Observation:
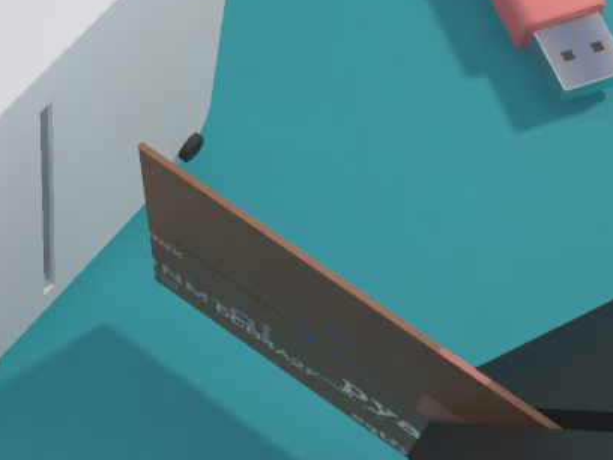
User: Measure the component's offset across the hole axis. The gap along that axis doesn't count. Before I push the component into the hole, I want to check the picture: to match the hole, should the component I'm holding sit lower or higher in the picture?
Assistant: lower
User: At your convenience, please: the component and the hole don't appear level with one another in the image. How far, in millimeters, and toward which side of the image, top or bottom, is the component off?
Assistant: Toward the top, 7.2 mm
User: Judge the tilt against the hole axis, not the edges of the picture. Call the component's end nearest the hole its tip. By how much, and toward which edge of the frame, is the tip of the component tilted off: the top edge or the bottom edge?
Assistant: 2.6° toward the bottom edge
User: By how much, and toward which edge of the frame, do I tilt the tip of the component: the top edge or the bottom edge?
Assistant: 2.6° toward the top edge
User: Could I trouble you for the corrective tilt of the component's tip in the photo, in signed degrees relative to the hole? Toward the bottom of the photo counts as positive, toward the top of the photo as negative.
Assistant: -2.6°
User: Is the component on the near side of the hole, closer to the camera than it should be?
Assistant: No
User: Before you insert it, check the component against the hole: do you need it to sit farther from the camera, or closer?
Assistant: Closer
